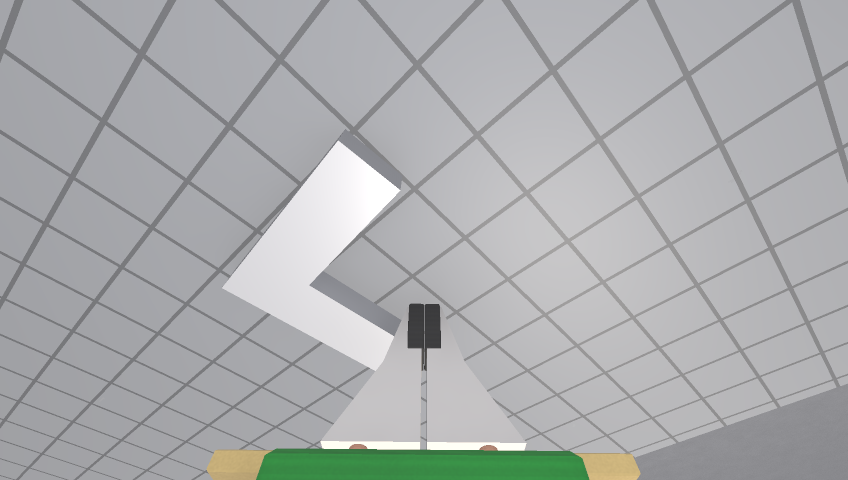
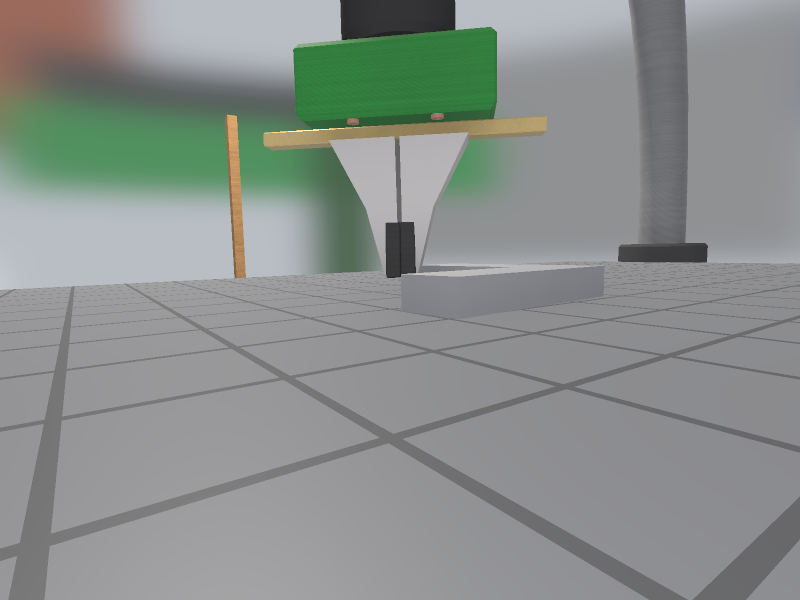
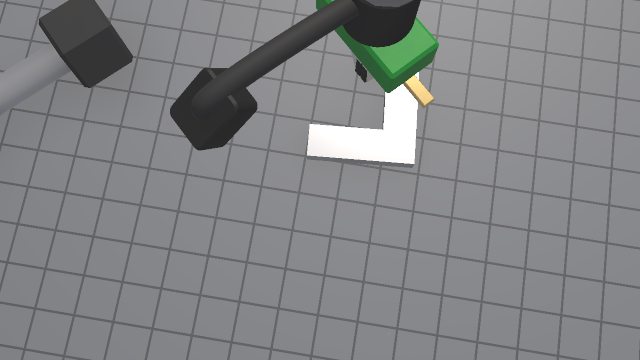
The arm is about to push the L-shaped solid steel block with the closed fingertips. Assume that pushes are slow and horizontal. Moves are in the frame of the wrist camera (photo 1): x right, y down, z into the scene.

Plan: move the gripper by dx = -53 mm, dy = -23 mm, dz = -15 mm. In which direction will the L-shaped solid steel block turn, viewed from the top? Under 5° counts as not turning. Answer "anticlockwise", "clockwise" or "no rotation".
no rotation

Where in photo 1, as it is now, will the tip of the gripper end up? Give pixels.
(288, 264)

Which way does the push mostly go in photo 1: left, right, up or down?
left

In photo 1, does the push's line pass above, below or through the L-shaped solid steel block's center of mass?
Through it
